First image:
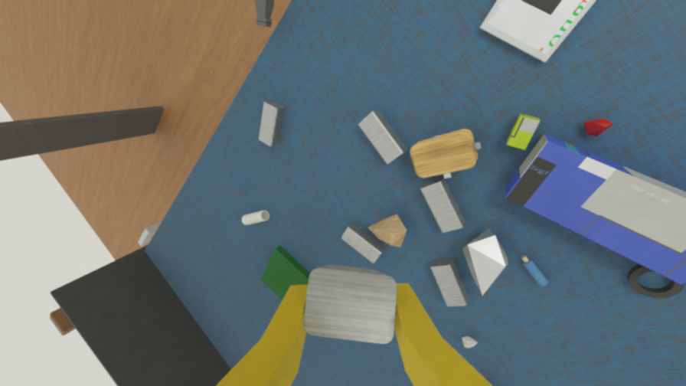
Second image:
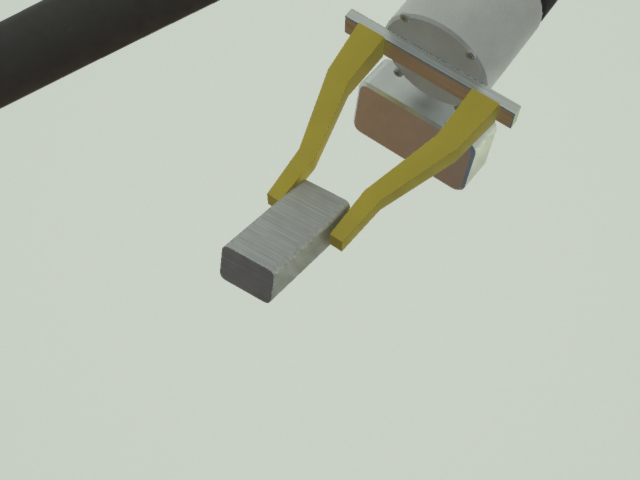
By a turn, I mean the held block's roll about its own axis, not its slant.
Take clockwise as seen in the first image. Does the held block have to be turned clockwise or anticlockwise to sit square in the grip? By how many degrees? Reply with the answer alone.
anticlockwise, 7°
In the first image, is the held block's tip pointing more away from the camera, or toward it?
away
